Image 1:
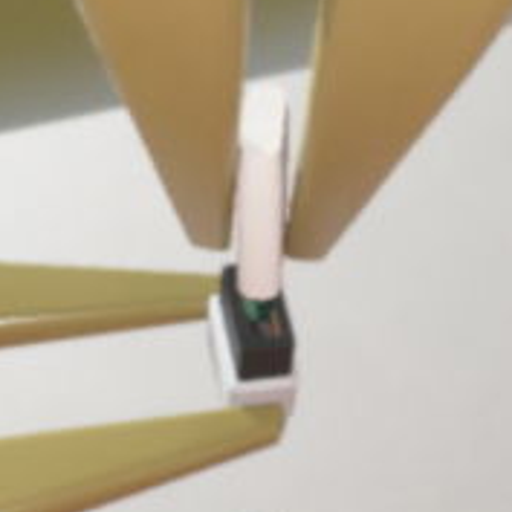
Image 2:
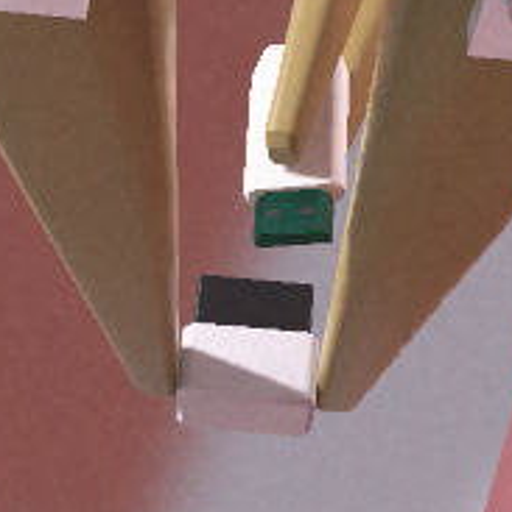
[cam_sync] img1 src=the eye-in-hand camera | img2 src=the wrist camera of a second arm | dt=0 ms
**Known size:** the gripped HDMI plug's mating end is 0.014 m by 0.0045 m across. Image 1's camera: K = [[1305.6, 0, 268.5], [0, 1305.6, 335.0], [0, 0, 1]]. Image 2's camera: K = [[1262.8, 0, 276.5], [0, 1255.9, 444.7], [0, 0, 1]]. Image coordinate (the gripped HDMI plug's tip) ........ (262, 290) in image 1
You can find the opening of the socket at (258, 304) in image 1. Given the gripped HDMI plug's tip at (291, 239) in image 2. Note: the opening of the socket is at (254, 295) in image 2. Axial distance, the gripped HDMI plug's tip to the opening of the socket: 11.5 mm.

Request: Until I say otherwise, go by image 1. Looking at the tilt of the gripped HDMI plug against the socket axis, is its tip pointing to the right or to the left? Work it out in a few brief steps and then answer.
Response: Tip at (262, 290)
30 mm back along its center line: (263, 170)
If it were straight, that would be at (277, 172)
The difference has a component of 13.7 px to the left
At about 6.5 px/mm, that's 13.7 / 6.5 = 2.1 mm
Its rear end leans asin(2.1 / 30) = 4° that way, so its tip points to the right
Answer: Right

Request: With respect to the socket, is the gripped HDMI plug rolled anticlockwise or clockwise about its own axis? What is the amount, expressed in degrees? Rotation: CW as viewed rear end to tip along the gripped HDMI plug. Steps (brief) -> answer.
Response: Across its tip, its midline runs from (249, 289) to (275, 291)
Matched to the socket, that would run from (249, 292) to (275, 288)
So it's rolled about 16° clockwise
Answer: Clockwise, 16 deg

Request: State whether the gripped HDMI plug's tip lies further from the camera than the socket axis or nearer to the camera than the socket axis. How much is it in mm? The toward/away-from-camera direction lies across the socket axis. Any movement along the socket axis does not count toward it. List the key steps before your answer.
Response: Image 1: tip at (262, 290), socket at (258, 304)
Image 2: tip at (291, 239), socket at (254, 295)
Let g be the gap along the axis, d the offset away from image 1's camera, and s the offset to the right in image 1
s ≈ 0.4 mm
In image 1 it looks 2.4 mm out along the axis: 0.6 g + 0.8 d = 2.4
In image 2 it looks 10.5 mm out along the axis: 0.85 g - 0.15 d - 0.51 s = 10.5
Solving: g = 11.6 mm, d = -5.7 mm
Answer: Nearer, 5.7 mm
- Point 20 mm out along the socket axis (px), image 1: (266, 233)
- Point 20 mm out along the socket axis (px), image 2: (263, 202)
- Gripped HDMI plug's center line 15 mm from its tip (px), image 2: (295, 168)
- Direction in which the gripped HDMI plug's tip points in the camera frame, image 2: [-0.05, 0.93, -0.37]
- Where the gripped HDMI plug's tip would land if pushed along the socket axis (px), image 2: (287, 294)
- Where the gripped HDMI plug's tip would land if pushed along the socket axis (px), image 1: (257, 329)

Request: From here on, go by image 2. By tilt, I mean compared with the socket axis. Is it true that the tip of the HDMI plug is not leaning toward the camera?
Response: Yes

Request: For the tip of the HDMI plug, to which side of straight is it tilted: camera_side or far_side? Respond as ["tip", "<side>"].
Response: ["tip", "far_side"]
